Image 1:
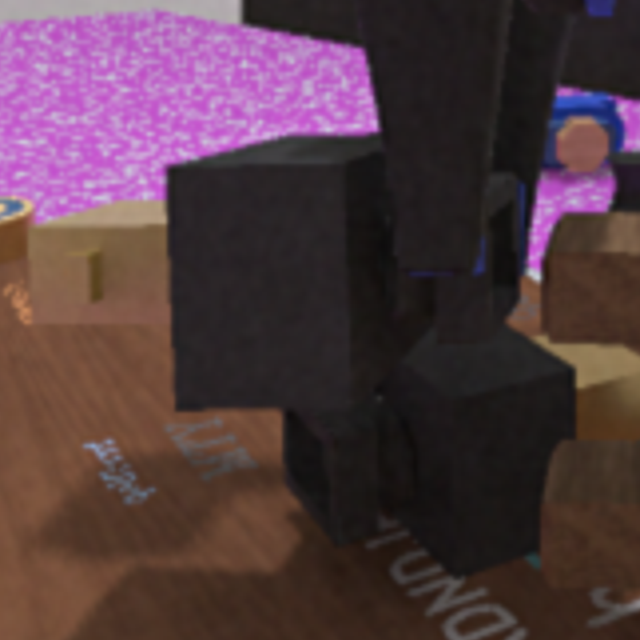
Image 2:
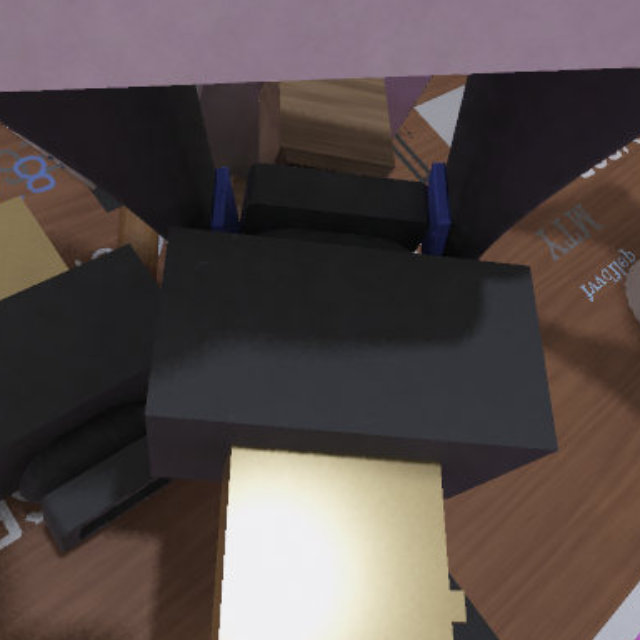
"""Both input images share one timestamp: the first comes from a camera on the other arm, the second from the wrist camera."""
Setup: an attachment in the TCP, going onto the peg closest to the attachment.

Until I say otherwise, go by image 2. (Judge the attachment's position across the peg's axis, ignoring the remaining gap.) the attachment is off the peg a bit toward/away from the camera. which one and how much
toward, 3.7 mm
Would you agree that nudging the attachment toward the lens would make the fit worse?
Yes
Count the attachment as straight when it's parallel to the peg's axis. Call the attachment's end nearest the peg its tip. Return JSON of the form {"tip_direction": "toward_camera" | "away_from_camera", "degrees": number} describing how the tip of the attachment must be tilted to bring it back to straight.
{"tip_direction": "away_from_camera", "degrees": 2}
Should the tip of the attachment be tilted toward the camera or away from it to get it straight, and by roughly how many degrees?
Away from the camera, 2°
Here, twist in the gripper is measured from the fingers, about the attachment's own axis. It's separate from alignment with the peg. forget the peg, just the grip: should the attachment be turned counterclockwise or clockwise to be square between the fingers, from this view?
counterclockwise
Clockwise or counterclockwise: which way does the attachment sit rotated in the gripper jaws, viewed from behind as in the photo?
Clockwise
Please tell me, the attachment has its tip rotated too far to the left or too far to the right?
Too far to the right.
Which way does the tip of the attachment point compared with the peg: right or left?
Right
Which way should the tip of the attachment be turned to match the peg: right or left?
Left
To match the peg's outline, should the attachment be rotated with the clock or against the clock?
with
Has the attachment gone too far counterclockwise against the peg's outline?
Yes
